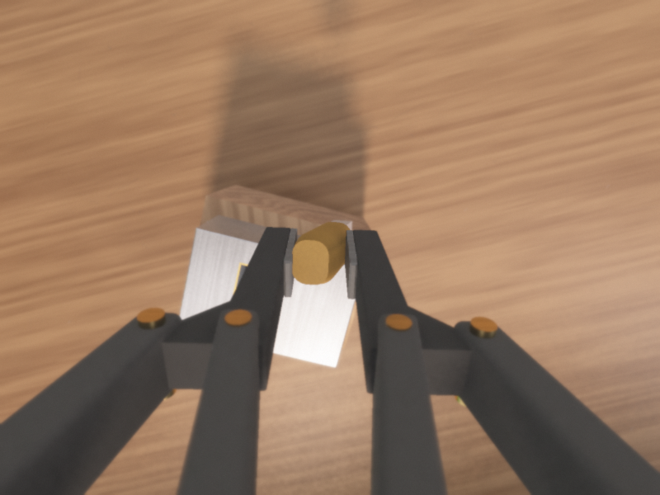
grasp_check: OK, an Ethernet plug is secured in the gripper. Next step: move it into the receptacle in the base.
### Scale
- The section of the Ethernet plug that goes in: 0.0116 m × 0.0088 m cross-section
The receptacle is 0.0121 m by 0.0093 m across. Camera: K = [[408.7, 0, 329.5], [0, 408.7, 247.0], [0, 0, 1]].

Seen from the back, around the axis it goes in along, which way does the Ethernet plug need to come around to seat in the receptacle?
Clockwise
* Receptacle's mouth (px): (246, 281)
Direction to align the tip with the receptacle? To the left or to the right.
Left
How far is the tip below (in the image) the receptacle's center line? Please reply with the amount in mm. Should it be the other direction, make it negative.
-19.4
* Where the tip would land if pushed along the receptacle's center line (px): (341, 232)
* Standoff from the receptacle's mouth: 8.6 mm
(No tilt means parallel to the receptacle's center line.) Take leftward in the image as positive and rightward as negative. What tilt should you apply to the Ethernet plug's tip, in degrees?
12°
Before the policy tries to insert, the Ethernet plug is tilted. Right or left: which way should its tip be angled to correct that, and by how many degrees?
Left, 12 degrees
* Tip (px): (342, 236)
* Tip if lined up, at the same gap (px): (242, 288)
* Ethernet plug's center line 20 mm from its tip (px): (331, 245)
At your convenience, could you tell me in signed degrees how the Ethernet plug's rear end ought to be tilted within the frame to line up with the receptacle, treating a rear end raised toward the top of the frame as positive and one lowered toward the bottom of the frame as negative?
-3°
